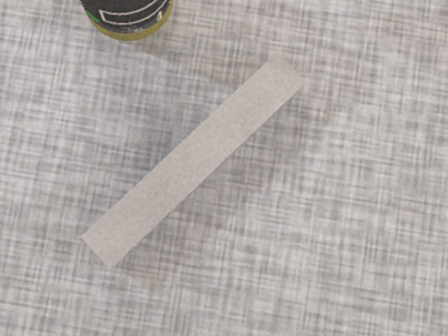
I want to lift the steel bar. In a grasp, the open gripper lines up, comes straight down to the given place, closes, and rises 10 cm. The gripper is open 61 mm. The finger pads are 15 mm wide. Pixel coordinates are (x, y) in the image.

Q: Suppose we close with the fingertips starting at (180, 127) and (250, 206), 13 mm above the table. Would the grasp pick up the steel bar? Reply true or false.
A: true
